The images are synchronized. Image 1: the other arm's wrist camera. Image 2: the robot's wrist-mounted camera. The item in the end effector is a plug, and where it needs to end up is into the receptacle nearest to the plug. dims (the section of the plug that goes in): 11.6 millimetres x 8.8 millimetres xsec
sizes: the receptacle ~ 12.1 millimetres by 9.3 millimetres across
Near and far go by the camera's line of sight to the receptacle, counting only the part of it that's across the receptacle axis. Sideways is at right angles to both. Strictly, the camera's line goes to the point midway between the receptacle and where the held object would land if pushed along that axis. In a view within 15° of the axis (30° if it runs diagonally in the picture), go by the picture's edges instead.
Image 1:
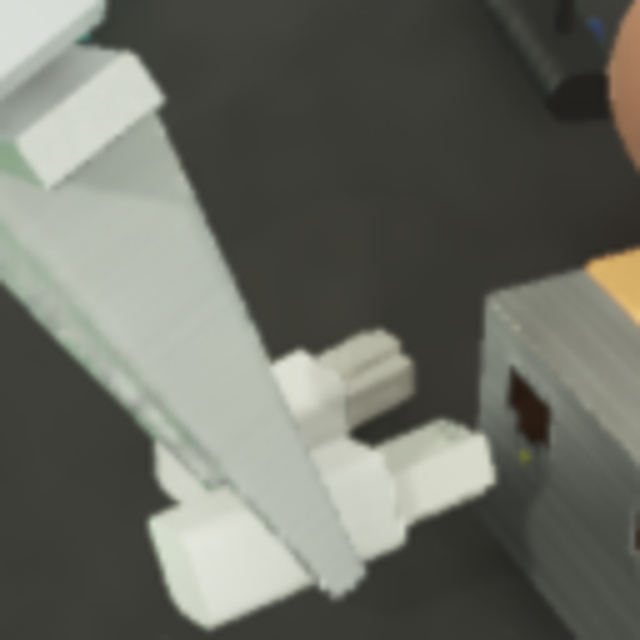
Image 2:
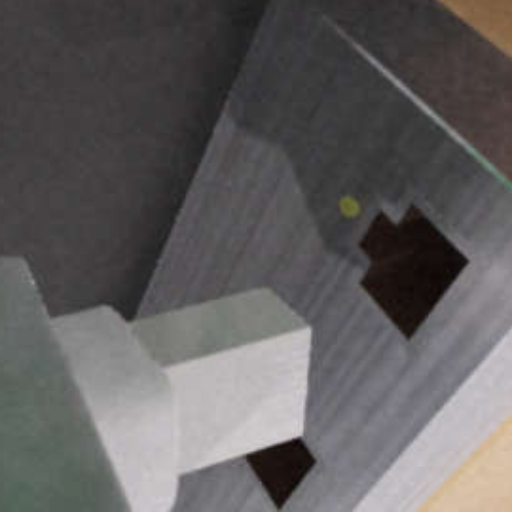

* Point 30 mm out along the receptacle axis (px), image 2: (143, 356)
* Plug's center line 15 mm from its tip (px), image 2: (139, 401)
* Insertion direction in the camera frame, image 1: [0.91, -0.30, 0.30]
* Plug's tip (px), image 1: (469, 449)

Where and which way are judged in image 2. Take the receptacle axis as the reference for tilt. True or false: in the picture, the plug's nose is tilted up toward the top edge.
False

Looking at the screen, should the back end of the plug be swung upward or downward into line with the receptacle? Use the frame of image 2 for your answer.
downward
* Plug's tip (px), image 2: (285, 359)

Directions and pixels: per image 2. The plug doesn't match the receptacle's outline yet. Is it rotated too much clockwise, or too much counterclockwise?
It's rotated too much counterclockwise.

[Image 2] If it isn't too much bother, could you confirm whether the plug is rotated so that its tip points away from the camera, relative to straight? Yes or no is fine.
No

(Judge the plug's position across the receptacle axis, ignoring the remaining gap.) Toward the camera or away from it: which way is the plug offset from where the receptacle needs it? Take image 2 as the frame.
Away

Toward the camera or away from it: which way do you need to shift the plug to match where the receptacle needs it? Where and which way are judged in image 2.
Toward
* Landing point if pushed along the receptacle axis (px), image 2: (389, 324)
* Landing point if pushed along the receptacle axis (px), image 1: (553, 425)
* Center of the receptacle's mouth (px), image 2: (410, 272)
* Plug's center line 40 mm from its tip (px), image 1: (210, 559)
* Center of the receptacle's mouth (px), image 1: (530, 406)

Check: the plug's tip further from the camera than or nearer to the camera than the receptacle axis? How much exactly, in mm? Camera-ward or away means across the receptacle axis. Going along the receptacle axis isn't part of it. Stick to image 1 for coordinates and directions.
Nearer, 5.7 mm

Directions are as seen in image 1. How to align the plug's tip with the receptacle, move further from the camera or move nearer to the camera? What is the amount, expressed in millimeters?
Further, 5.7 mm
